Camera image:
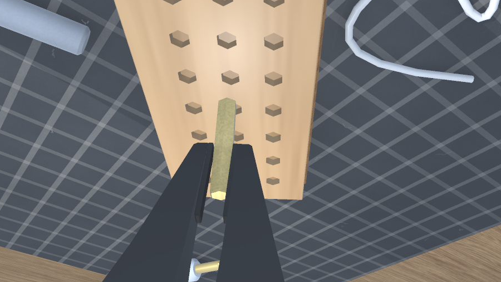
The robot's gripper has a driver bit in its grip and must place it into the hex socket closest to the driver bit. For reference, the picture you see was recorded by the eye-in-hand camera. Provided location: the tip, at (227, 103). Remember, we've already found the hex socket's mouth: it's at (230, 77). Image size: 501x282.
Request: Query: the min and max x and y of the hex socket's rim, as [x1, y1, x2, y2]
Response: [221, 70, 239, 84]
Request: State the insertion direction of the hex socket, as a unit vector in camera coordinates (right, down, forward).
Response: [0.02, -0.76, 0.65]
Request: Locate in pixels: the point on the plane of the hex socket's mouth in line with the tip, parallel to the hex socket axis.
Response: (230, 84)
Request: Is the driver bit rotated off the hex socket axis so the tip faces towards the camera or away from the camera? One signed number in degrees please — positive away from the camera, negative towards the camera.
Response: -3.5
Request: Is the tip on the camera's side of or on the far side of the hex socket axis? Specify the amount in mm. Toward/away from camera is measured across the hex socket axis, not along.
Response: 3.1 mm to the far side
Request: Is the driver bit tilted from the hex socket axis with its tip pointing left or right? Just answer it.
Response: Left
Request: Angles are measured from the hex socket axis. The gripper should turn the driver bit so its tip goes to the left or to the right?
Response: So the tip goes to the right.
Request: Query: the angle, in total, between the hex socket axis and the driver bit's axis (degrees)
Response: 4.5
